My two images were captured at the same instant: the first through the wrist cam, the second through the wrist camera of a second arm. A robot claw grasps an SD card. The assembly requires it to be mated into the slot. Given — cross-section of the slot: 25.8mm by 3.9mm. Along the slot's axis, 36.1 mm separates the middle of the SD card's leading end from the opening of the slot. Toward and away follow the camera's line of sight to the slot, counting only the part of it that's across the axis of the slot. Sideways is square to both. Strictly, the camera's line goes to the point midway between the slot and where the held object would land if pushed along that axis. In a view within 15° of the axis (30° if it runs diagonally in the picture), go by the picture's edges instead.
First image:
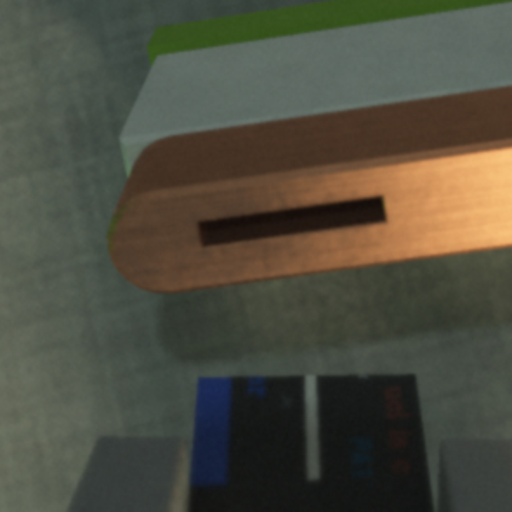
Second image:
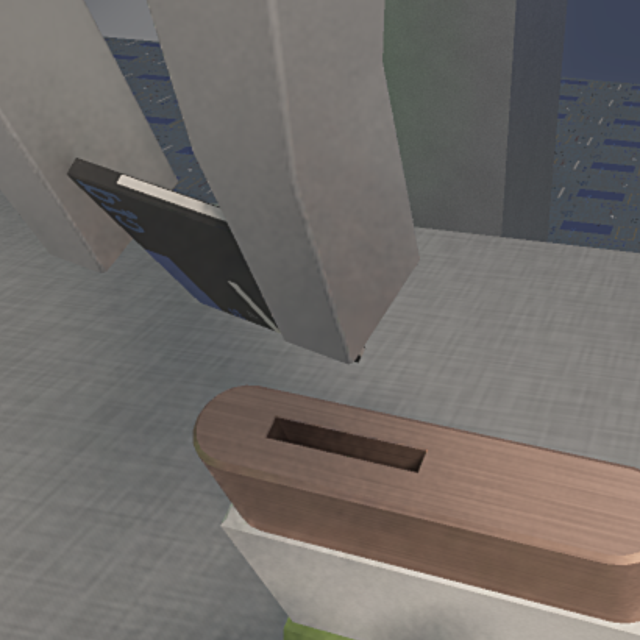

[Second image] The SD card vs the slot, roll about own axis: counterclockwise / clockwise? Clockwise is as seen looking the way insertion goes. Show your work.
Across its leading end, its midline runs from (277, 332) to (285, 318)
Matched to the slot, that would run from (278, 333) to (283, 317)
So it's rolled about 9° clockwise
=> Clockwise
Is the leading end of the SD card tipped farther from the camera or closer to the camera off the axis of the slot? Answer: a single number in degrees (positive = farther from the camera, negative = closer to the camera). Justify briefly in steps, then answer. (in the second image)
Leading end at (281, 325)
30 mm back along its center line: (171, 207)
If it were straight, that would be at (198, 153)
The difference has a component of 32.8 px closer to the camera
At about 6.76 px/mm, that's 32.8 / 6.76 = 4.9 mm
Its back end leans asin(4.9 / 30) = 9° that way, so its leading end points farther from the camera
=> 9
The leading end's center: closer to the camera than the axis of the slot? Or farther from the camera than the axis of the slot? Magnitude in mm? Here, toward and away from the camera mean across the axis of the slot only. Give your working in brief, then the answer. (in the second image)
The second image: leading end at (281, 325), slot at (344, 443)
The first image: leading end at (306, 381), slot at (291, 222)
Let g be the gap along the axis, d the offset away from the second image's camera, and s the offset to the right in the second image
s ≈ -0.9 mm
In the second image it looks 16.8 mm out along the axis: 0.56 g + 0.83 d = 16.8
In the first image it looks 17.4 mm out along the axis: 0.41 g - 0.51 d - 0.76 s = 17.4
Solving: g = 35.9 mm, d = -4.0 mm
=> Closer, 4.0 mm
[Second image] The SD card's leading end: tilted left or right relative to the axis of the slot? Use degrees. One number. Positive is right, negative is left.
9
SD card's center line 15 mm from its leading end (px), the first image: (309, 487)
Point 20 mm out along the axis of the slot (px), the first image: (287, 289)
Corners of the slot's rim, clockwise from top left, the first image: (197, 222), (382, 196), (386, 222), (202, 248)
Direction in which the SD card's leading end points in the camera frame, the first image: [-0.01, -0.52, 0.86]
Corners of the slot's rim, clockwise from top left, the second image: (275, 416), (426, 450), (417, 472), (265, 436)
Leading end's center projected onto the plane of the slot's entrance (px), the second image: (348, 465)
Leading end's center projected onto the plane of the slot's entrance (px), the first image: (310, 242)
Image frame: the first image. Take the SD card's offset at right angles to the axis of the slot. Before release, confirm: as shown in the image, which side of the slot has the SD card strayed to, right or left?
Right
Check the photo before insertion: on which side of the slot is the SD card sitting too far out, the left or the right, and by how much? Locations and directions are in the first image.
The right, 2.7 mm
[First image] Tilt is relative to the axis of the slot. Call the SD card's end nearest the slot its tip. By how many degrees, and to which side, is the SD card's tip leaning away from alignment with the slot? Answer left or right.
2 degrees, left
